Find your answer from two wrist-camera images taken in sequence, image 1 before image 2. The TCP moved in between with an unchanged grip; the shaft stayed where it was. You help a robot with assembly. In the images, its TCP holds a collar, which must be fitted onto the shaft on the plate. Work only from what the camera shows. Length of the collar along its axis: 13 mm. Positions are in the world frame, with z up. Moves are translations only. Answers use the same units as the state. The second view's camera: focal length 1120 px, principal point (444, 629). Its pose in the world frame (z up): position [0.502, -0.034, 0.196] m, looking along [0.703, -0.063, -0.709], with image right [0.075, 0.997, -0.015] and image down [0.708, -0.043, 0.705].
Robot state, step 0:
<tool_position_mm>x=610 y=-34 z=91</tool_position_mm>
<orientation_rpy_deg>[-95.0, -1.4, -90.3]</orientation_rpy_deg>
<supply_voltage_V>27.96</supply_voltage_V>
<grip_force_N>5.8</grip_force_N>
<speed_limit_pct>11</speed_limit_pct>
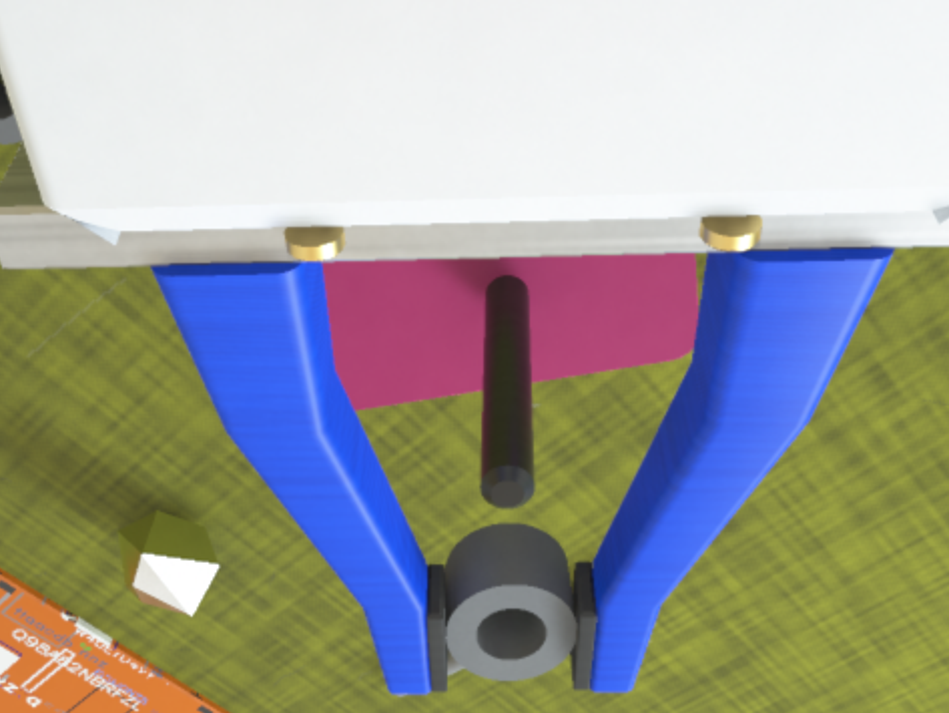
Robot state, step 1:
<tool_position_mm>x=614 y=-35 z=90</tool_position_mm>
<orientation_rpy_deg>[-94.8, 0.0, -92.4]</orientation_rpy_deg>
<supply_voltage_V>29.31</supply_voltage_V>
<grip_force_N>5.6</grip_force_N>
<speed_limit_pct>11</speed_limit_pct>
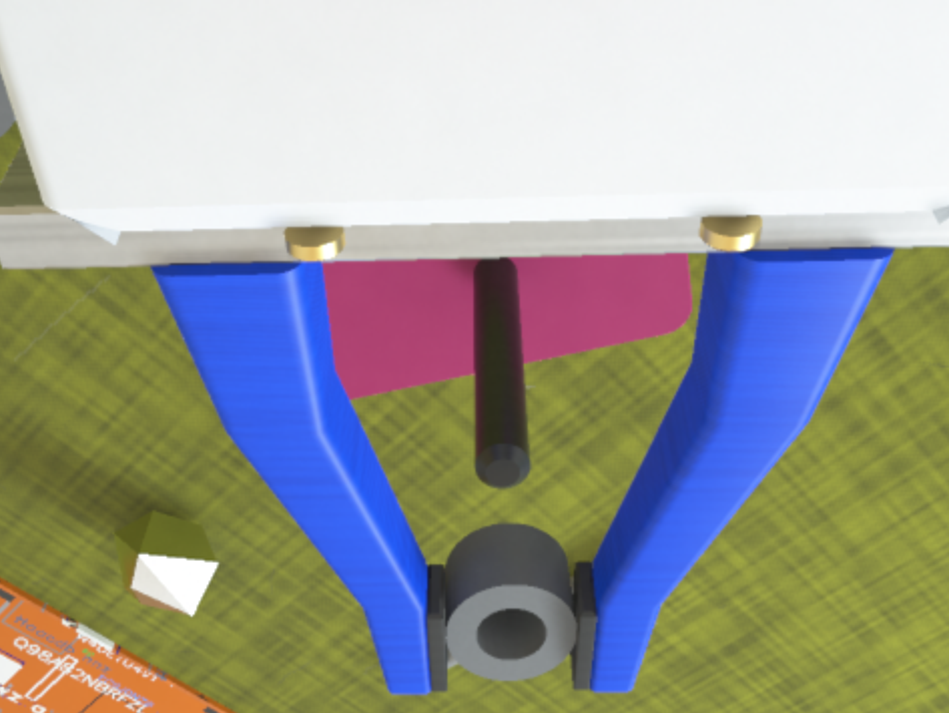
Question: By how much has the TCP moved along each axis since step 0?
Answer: x=4 y=-1 z=-1

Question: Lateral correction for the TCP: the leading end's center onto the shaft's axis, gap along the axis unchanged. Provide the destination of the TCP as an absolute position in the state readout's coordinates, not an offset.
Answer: x=610 y=-35 z=90

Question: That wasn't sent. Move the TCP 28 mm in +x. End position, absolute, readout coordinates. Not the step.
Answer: x=642 y=-35 z=90

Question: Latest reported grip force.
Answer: 5.6 N
